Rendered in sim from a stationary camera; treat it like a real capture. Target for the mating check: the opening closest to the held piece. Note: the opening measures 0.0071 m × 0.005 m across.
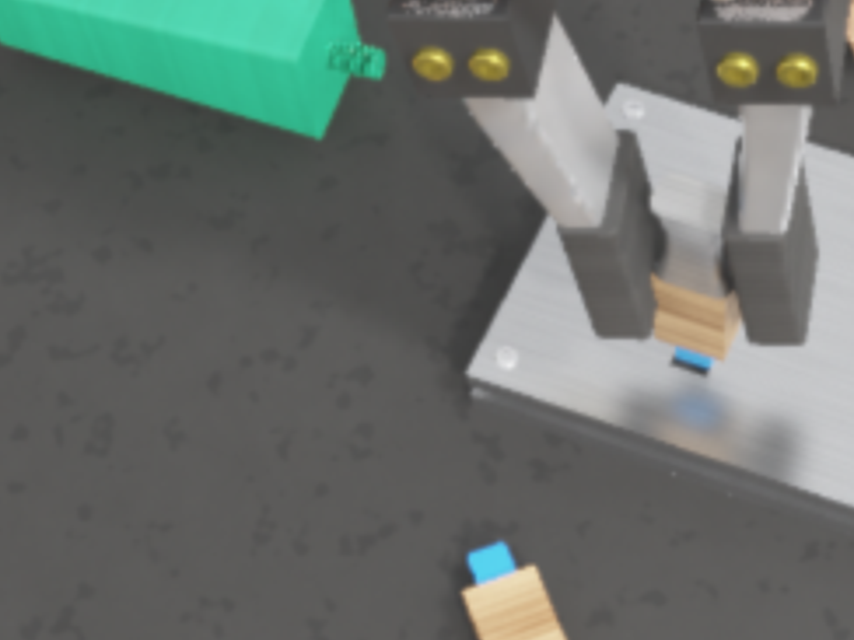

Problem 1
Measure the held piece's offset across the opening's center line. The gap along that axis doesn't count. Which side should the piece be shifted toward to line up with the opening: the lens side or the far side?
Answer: the far side

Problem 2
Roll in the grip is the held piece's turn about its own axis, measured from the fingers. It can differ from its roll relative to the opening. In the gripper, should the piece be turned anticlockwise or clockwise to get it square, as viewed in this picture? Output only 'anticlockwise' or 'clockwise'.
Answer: anticlockwise

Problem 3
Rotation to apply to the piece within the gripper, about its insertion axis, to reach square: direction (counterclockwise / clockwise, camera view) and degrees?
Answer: counterclockwise, 13°

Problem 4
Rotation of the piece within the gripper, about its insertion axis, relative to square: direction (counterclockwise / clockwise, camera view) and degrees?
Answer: clockwise, 13°
